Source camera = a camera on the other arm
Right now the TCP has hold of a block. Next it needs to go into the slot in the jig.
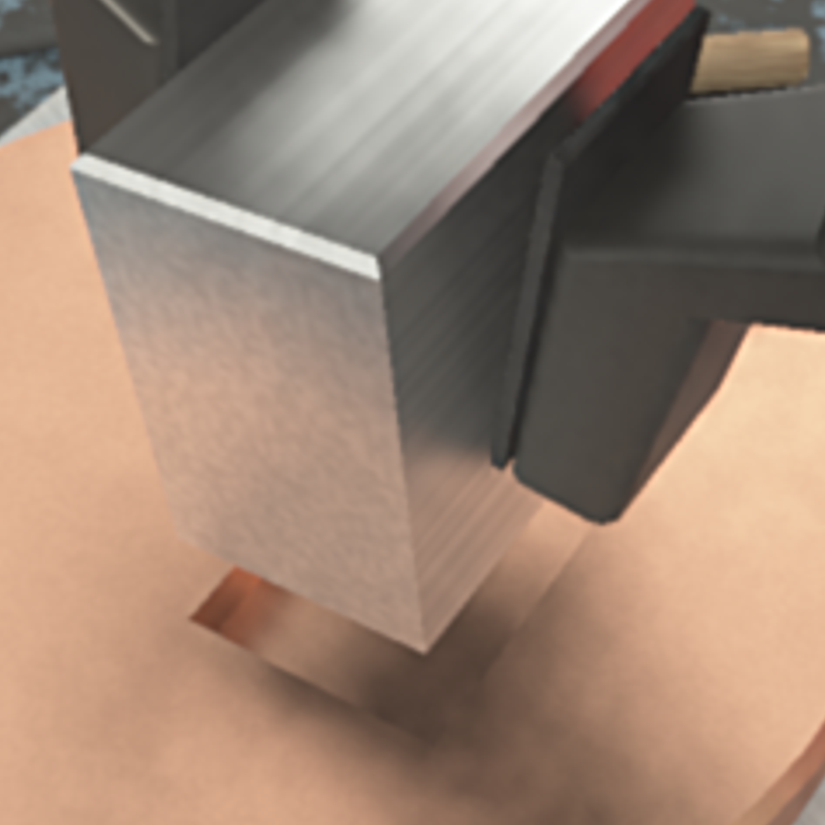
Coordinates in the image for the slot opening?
[431, 524]
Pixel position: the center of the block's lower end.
[434, 443]
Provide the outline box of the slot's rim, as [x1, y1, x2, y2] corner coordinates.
[187, 340, 656, 746]
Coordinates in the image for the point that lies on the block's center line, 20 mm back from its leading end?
[415, 245]
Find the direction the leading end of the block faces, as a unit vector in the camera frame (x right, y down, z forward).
[0.08, 0.60, 0.80]
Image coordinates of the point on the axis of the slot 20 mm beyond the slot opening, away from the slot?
[435, 357]
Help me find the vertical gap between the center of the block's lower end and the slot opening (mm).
10.6
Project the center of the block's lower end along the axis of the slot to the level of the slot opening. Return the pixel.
[432, 526]
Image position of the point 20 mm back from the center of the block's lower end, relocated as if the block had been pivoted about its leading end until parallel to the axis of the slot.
[438, 251]
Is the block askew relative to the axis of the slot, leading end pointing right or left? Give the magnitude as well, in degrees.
5 deg right
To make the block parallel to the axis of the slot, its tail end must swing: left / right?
Right
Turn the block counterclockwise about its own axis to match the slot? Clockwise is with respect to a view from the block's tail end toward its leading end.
Yes
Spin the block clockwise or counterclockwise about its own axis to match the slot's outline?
Counterclockwise
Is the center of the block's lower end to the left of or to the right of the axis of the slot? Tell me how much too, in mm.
0.1 mm right
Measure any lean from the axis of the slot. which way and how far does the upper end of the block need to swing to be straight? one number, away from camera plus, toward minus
-2°
